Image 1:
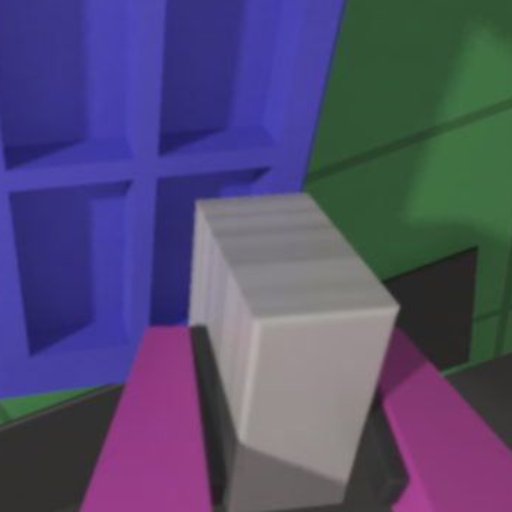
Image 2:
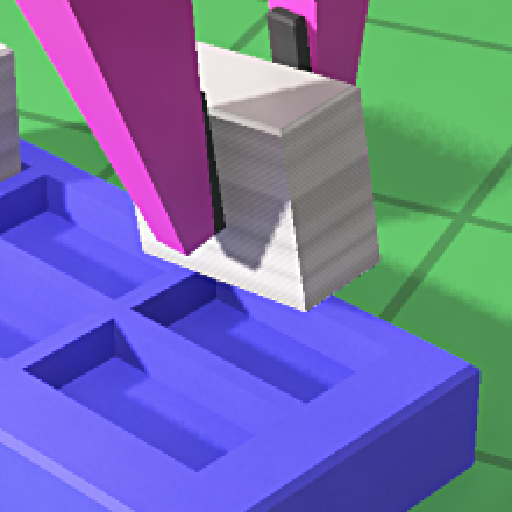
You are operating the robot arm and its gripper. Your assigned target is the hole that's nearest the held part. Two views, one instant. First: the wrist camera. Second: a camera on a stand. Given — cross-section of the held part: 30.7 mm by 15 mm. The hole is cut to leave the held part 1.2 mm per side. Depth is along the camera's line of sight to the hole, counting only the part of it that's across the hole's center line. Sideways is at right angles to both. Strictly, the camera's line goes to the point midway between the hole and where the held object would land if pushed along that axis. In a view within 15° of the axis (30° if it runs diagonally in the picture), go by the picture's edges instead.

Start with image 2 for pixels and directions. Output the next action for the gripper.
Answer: Swing the held part's tail end 8° right and 2° to the near side, pivoting on its leading end. Shift the held part 3.1 mm to the near side. Then slide it straight in.
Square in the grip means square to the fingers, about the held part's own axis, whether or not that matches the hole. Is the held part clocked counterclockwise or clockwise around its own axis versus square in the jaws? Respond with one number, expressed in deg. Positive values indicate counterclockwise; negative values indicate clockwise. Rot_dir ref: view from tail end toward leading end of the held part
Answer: 1
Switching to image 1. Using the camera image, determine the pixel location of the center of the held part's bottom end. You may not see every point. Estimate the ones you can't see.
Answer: (239, 289)
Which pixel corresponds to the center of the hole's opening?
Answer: (205, 262)
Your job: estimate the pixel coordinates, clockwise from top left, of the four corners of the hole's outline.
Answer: (156, 177), (274, 166), (243, 329), (148, 342)
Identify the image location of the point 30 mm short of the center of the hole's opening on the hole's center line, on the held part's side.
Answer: (273, 413)
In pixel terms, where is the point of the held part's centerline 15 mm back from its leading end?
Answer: (272, 356)
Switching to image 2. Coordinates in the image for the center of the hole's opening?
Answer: (259, 329)
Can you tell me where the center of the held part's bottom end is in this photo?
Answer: (260, 260)
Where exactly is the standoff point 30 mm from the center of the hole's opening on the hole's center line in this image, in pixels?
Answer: (260, 138)
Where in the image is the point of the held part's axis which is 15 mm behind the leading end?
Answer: (245, 163)
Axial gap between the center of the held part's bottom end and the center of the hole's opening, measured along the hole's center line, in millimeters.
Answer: 9.2 mm
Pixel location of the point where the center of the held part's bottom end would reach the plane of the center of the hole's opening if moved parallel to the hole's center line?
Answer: (259, 316)
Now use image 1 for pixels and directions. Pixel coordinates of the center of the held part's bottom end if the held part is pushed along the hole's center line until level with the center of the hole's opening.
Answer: (220, 250)
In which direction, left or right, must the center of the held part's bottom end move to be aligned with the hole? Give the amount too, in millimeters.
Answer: left, 3.0 mm
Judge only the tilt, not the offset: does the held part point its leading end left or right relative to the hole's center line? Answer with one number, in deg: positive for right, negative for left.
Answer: 0
